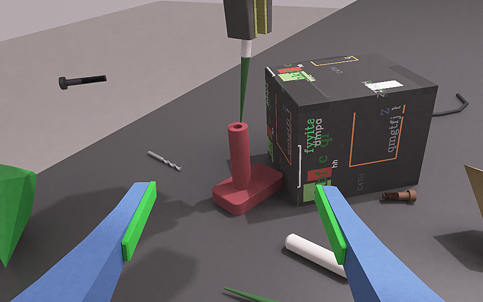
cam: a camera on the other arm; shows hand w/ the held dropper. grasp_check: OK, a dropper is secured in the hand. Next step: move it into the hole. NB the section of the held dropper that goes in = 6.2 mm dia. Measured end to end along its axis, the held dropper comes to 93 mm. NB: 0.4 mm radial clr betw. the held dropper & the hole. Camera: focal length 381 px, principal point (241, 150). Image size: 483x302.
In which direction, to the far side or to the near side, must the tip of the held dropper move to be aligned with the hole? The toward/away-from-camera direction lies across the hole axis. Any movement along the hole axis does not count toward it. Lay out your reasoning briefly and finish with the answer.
Tip at (240, 122), hole at (237, 126)
Gap along the axis ≈ 1.8 mm
Pushed straight in, it lands at (241, 124)
Its miss has a component of 2.0 px to the far side
Scale that way ≈ 0.6 px/mm
Offset = 2.0 / 0.6 = 3.3 mm
So: near side

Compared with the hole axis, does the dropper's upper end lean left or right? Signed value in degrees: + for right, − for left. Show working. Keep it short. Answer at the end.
Tip at (240, 122)
50 mm back along its center line: (245, 56)
If it were straight, that would be at (236, 56)
The difference has a component of 9.5 px right
At about 1.46 px/mm, that's 9.5 / 1.46 = 6.5 mm
Its upper end leans asin(6.5 / 50) = 7° that way, so its tip points left
So: 7
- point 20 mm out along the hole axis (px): (235, 101)
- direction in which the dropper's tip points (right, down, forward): [-0.07, 0.87, 0.49]
